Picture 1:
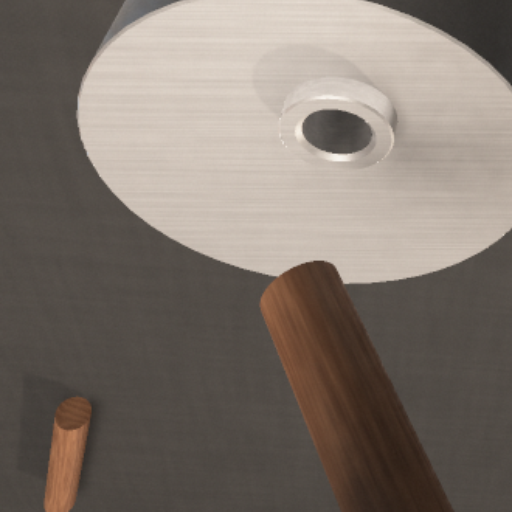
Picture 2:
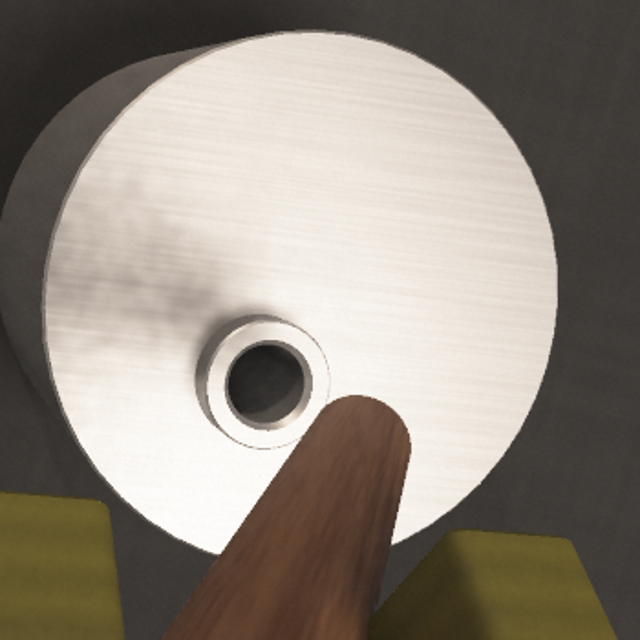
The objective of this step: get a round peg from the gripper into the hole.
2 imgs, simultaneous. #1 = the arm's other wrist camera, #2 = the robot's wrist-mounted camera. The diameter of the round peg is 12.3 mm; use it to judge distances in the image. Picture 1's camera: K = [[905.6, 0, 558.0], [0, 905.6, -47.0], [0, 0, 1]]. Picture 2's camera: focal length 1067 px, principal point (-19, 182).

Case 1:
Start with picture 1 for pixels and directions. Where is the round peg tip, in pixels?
(299, 289)
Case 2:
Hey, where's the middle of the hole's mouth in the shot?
(336, 136)
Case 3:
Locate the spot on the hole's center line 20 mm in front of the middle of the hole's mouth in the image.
(312, 232)
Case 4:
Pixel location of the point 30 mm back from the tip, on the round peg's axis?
(377, 465)
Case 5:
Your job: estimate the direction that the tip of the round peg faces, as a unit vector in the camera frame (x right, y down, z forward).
[-0.53, -0.53, 0.66]
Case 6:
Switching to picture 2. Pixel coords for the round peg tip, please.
(360, 442)
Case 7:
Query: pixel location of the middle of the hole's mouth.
(268, 385)
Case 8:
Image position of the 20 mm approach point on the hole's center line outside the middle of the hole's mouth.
(325, 420)
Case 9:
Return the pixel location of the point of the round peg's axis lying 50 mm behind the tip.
(307, 562)
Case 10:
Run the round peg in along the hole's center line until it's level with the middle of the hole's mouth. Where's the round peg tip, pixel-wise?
(267, 385)
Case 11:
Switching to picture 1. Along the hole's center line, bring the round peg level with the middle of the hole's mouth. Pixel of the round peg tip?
(337, 136)
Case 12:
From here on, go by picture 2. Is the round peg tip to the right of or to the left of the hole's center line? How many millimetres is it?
0 mm
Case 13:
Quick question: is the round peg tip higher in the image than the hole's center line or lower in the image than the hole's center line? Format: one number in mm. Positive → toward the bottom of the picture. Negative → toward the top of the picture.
0
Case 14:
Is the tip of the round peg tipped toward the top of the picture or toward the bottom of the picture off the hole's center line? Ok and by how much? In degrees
down, 3.9°
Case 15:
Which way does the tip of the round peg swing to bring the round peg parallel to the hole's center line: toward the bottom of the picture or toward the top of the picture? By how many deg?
up, 3.9°
